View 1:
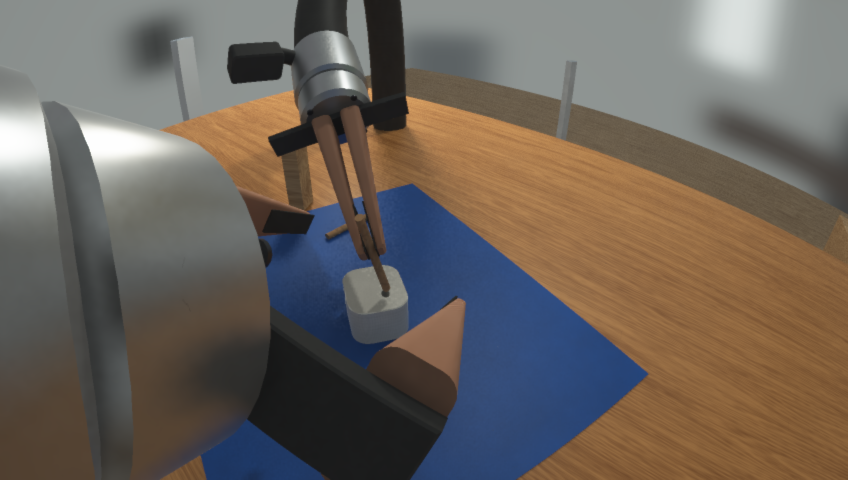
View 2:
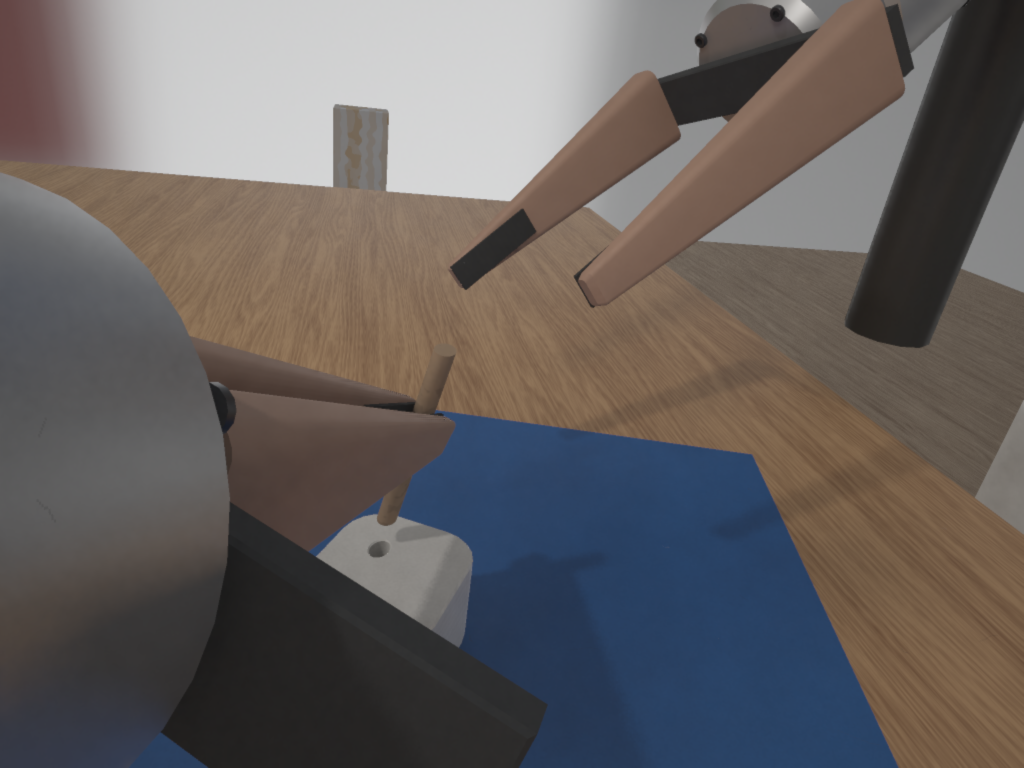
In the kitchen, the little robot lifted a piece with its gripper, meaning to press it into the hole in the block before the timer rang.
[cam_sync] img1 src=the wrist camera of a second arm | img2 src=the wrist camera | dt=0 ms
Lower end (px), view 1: x=386, y=287
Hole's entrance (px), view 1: x=385, y=293
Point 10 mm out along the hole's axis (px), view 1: x=384, y=281
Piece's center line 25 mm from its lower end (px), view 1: x=375, y=259
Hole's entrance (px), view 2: x=379, y=548
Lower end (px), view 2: x=387, y=517
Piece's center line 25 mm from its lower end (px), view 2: x=410, y=450
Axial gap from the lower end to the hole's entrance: 8.0 mm
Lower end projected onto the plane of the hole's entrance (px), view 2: x=386, y=540
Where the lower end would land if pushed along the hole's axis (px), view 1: x=386, y=297

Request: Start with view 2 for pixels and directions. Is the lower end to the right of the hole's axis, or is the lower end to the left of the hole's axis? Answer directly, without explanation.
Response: Right

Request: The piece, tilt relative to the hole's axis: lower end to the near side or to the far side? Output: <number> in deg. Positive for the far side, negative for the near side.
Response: 5.7

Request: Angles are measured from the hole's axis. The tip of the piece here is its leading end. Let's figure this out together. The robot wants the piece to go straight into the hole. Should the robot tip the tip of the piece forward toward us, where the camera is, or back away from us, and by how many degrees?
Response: Forward toward us, 5.7 degrees.

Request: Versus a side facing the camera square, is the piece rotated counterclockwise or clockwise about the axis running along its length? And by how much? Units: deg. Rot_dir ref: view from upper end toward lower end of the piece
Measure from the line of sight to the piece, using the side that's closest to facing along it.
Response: 19.5 deg clockwise

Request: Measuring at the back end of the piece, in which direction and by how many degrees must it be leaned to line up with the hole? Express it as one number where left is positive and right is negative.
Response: +12.5°

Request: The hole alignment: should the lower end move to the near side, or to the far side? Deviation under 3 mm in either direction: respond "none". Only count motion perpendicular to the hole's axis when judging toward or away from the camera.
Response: Near side

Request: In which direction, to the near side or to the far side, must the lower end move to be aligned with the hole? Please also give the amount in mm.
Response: 3.6 mm to the near side

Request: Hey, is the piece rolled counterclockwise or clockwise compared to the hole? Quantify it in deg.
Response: 3.6 deg clockwise

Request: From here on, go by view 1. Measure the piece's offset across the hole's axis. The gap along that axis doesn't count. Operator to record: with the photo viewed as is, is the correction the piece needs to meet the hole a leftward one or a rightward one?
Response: Leftward

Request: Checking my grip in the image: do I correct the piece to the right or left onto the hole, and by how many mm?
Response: Left, 0.8 mm
